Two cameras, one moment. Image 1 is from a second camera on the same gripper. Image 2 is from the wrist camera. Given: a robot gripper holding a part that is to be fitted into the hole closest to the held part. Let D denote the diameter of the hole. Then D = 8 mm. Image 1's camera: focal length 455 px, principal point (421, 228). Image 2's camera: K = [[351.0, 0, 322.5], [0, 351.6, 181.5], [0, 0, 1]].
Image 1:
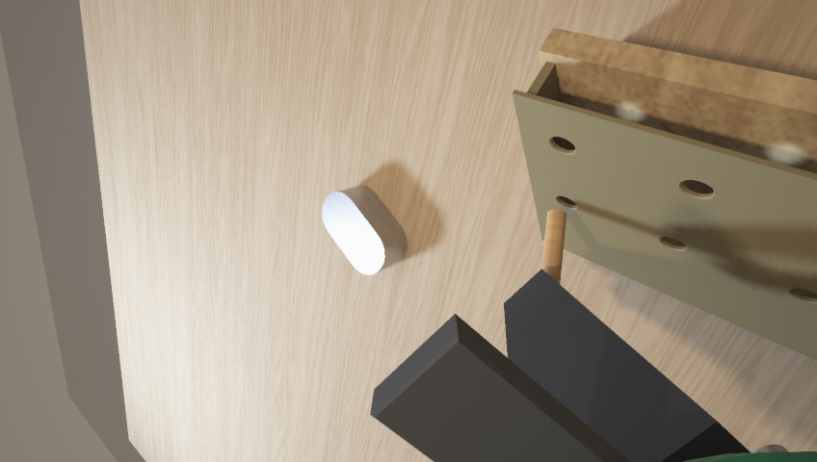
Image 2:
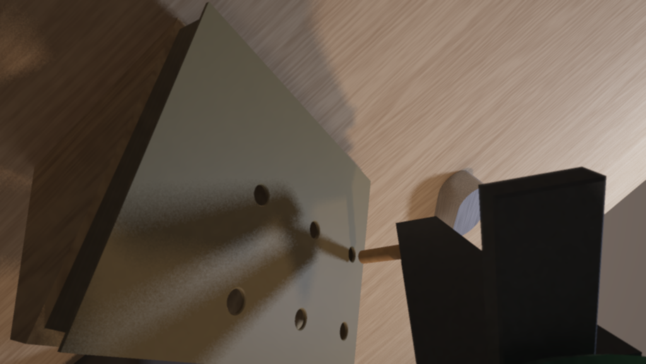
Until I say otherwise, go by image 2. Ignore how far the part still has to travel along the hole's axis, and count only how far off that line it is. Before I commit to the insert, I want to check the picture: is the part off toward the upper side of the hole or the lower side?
It's off toward the lower side in the picture.

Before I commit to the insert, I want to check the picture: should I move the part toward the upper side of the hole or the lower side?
Move it toward the upper side in the picture.

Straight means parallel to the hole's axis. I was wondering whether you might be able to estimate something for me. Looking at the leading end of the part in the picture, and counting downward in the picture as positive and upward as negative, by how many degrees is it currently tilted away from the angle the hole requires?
+5.3°

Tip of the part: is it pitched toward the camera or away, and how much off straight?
Away, 21.0°

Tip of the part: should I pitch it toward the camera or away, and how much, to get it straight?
Toward, 21.0°

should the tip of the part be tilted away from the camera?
no
